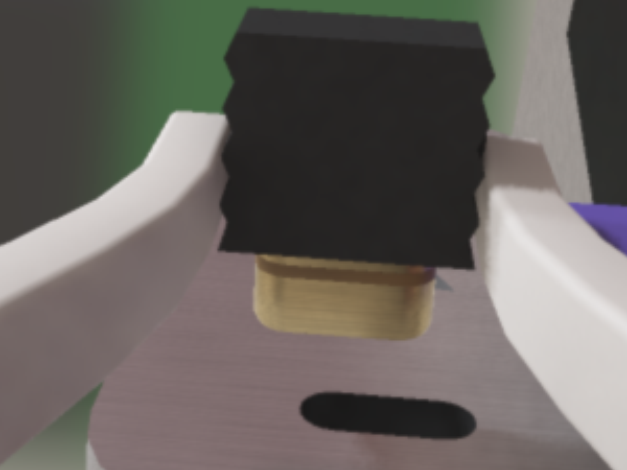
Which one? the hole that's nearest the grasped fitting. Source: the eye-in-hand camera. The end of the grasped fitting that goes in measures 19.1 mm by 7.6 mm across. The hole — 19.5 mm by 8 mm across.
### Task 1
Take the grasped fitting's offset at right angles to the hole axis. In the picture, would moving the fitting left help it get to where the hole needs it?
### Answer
No
